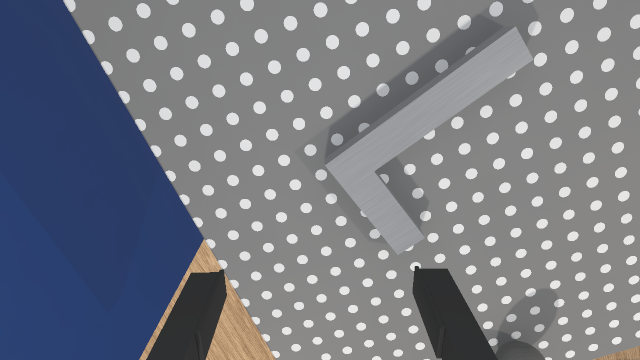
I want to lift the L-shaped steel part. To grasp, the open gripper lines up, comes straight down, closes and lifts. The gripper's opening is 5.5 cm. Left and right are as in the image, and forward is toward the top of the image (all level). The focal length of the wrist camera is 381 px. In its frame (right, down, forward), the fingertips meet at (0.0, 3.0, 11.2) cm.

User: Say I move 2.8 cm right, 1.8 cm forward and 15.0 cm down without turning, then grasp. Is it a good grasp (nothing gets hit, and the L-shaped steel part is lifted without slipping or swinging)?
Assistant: No
